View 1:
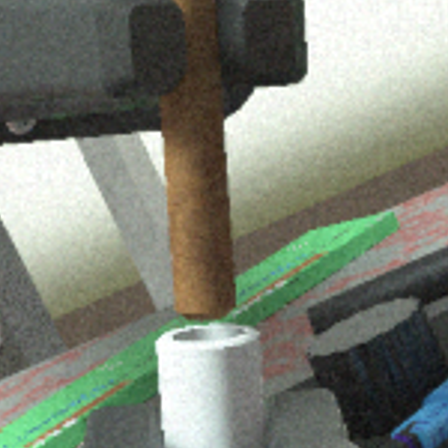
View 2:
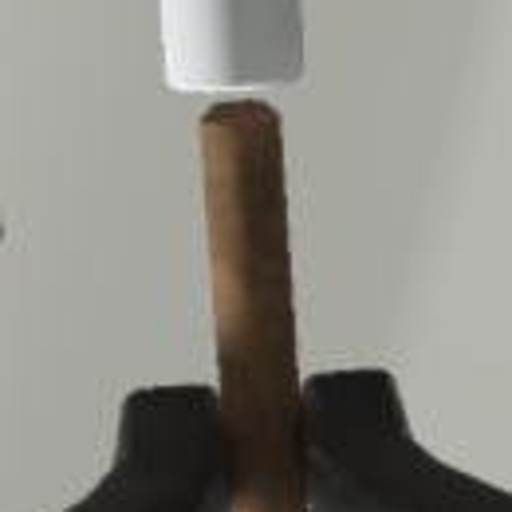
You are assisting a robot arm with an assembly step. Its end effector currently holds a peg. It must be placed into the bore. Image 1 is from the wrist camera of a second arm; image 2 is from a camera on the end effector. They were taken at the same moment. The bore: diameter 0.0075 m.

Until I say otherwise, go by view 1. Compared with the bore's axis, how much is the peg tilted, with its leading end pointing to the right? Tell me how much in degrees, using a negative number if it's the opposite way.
0.0

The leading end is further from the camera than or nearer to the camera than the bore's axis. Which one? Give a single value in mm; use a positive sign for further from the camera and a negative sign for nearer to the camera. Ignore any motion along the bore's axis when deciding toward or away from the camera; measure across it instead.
0
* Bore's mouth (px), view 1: (207,334)
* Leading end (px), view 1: (206,317)
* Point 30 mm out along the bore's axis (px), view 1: (186,37)
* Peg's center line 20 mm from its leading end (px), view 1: (192,120)
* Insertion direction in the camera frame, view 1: [0.05, 0.99, 0.16]
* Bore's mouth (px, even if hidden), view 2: (237,80)
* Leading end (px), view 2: (238,104)
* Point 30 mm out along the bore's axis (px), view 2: (264,458)
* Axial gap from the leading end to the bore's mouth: 2 mm
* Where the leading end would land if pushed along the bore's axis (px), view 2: (237,80)
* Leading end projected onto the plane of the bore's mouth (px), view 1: (207,334)

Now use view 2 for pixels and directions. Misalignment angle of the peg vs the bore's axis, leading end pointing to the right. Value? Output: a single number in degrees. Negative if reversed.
0.0
